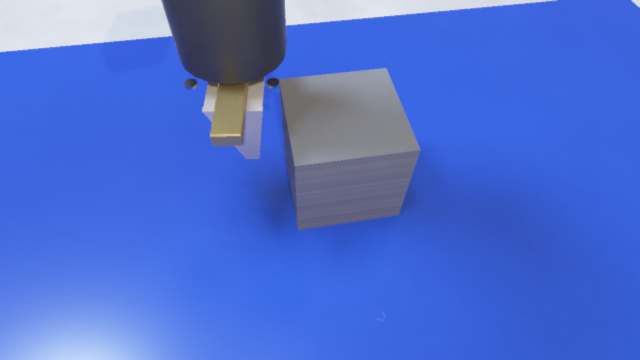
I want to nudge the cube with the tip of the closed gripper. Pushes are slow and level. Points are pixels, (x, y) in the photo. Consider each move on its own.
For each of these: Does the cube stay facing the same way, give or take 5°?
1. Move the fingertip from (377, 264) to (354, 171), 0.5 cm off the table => No
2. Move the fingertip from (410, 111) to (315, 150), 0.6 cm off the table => No
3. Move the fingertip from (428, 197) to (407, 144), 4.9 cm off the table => No
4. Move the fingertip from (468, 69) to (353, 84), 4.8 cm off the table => No
